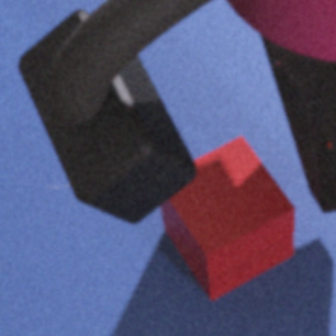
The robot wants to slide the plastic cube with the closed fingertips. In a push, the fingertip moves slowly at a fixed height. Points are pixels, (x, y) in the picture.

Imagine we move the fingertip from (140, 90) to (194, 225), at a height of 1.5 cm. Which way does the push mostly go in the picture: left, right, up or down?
down

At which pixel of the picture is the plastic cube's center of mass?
(226, 218)

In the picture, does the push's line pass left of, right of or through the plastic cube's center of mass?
Left of it

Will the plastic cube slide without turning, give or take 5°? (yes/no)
no
